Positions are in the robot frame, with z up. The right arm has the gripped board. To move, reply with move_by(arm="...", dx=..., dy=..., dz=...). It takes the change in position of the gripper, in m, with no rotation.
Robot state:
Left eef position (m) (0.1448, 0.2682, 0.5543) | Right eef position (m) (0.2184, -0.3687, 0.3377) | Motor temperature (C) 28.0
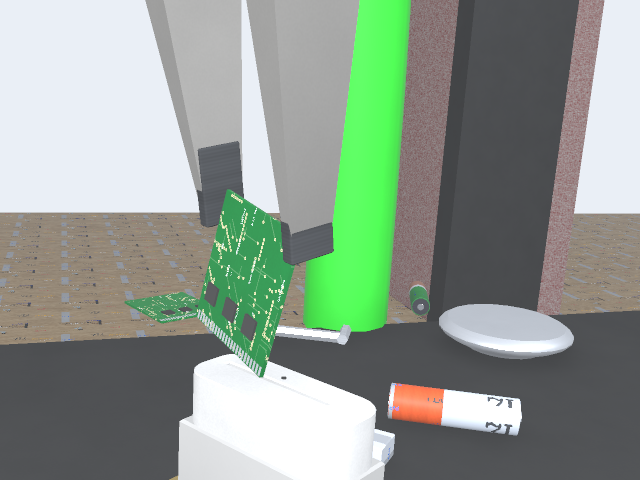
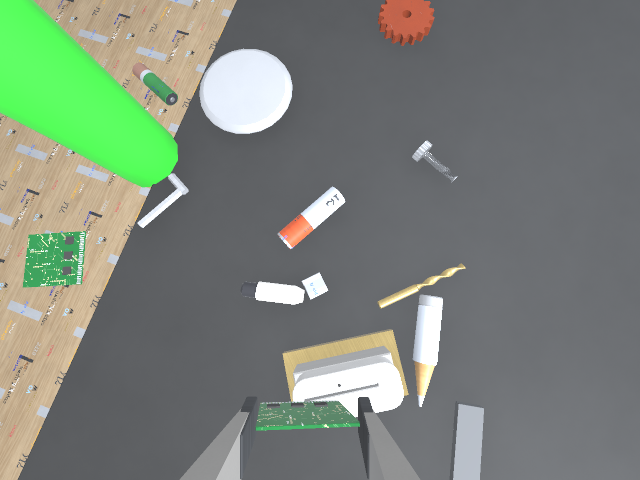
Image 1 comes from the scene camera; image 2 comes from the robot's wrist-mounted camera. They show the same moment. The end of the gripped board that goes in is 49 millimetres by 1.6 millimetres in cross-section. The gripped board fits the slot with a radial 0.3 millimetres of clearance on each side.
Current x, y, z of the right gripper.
(0.2184, -0.3687, 0.3377)
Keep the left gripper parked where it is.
move_by(arm="left", dx=0.0000, dy=0.0000, dz=0.0000)
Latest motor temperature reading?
28.0 C
